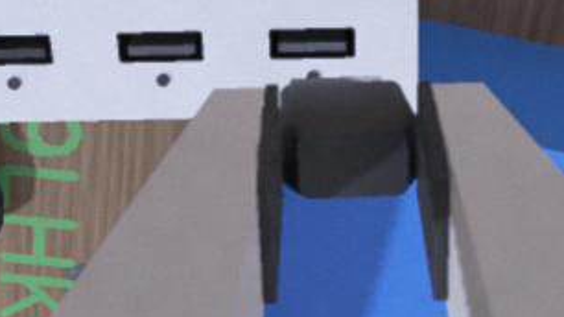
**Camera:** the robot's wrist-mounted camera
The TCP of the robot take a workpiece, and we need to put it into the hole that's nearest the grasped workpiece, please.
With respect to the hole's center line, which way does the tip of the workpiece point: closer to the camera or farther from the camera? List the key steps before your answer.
If it were straight, the workpiece would be seen about 28° from end-on
It's seen about 14° from end-on
Its back end leans 28 - 14 = 14° closer to the camera, so its tip points farther from the camera
Answer: farther
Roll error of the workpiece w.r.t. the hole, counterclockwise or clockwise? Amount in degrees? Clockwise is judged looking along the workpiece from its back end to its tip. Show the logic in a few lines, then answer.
Across its tip, its midline runs from (289, 95) to (381, 91)
Matched to the hole, that would run from (289, 95) to (381, 91)
So it's rolled about 0°
Answer: 0°
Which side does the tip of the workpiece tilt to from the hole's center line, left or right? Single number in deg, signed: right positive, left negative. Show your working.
Tip at (335, 93)
30 mm back along its center line: (352, 161)
If it were straight, that would be at (340, 229)
The difference has a component of 12.1 px right
At about 9.75 px/mm, that's 12.1 / 9.75 = 1.2 mm
Its back end leans asin(1.2 / 30) = 2° that way, so its tip points left
Answer: -2
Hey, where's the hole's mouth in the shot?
(312, 43)
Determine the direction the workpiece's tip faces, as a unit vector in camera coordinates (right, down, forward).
[-0.02, -0.11, 0.99]
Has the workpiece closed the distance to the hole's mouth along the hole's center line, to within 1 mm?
no
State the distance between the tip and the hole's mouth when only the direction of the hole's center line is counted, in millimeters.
14.9 mm
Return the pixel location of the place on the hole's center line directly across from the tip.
(311, 92)
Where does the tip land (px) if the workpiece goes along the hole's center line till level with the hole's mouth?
(334, 44)
